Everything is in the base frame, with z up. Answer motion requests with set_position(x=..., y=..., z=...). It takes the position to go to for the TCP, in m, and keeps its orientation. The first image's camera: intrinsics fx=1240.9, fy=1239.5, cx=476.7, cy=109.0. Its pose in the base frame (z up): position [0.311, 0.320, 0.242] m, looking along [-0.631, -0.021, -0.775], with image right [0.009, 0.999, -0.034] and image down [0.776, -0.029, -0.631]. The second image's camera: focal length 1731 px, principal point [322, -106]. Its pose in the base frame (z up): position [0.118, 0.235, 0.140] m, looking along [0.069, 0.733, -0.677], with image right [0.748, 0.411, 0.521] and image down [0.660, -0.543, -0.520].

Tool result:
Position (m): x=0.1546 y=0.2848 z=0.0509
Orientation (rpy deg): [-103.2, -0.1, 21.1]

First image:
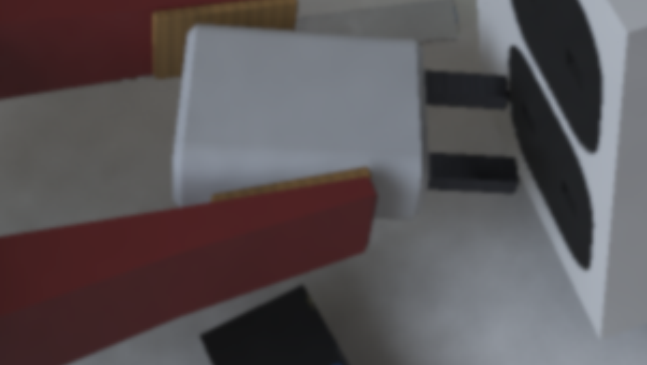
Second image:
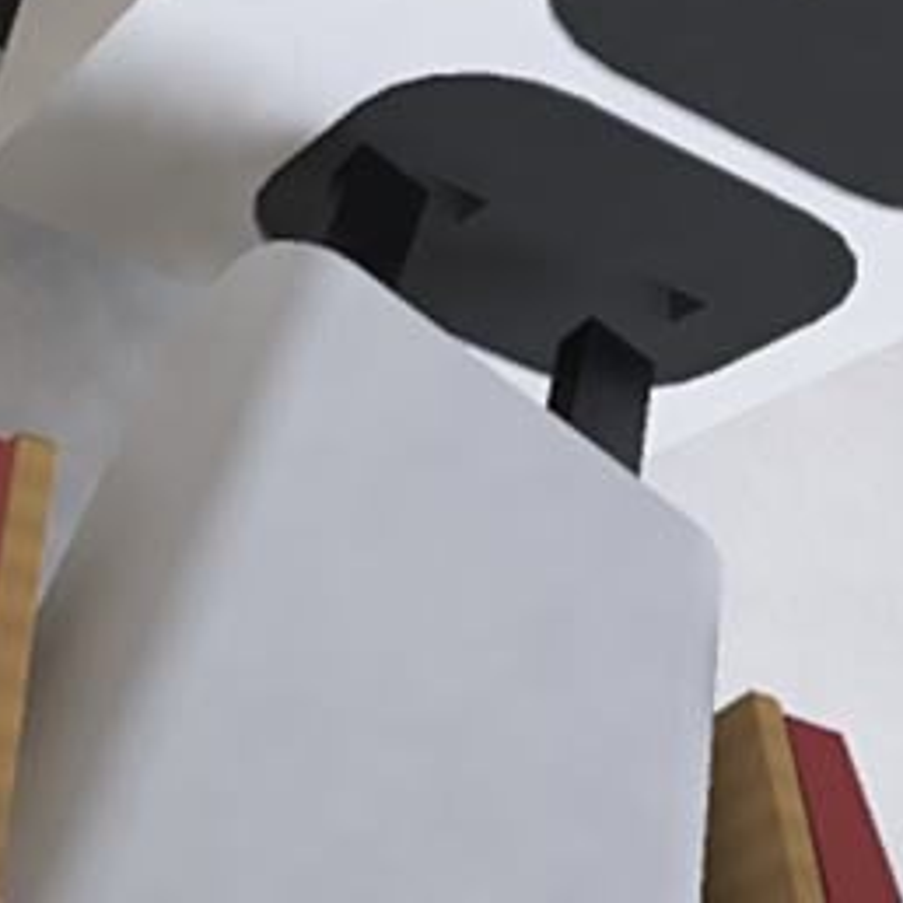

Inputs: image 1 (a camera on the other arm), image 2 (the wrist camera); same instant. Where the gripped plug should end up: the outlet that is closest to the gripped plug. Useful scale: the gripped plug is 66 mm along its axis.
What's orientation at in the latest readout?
[-103.2, -0.1, 21.1]
